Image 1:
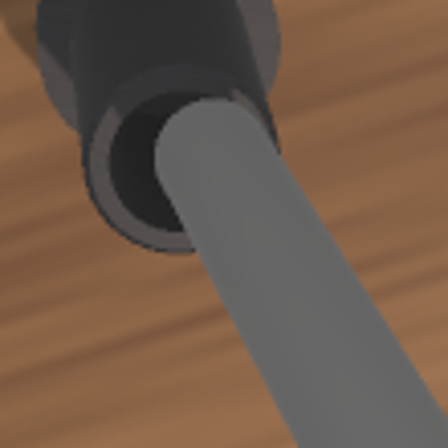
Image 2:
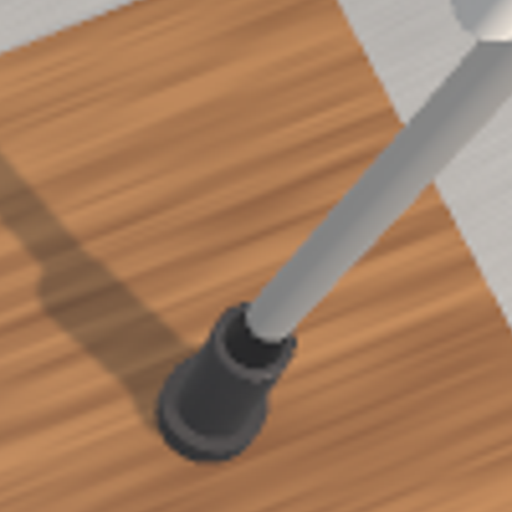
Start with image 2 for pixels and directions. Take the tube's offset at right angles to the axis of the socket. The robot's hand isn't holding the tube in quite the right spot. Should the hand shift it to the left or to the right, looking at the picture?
It should shift it to the left.
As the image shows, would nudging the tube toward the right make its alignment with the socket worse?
Yes
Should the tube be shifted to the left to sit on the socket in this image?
Yes
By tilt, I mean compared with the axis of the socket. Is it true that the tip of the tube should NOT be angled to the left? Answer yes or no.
yes
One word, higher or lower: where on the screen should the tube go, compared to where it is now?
lower
